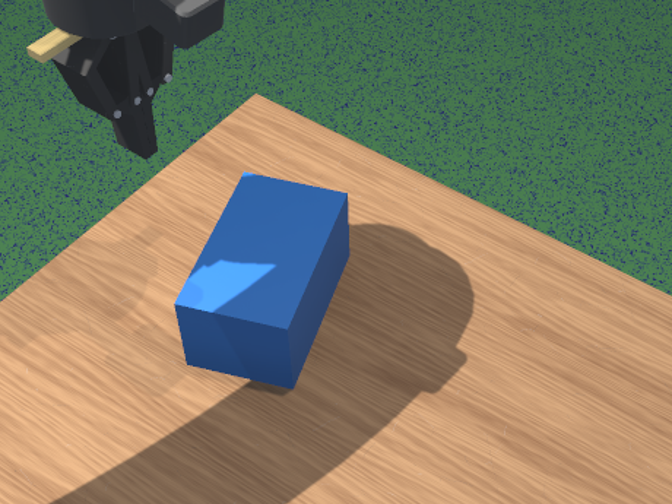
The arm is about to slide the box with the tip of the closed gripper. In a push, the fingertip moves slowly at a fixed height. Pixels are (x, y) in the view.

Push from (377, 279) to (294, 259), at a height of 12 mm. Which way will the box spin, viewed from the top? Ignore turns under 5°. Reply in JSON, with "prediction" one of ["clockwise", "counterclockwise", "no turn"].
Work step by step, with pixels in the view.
In the view, it goes mostly left.
The center of mass is at (268, 278). Projected to the push's height, it's at (270, 295).
The push's line passes above the center of mass.
Pushing left, above the center of mass, turns it counterclockwise.
Answer: {"prediction": "counterclockwise"}
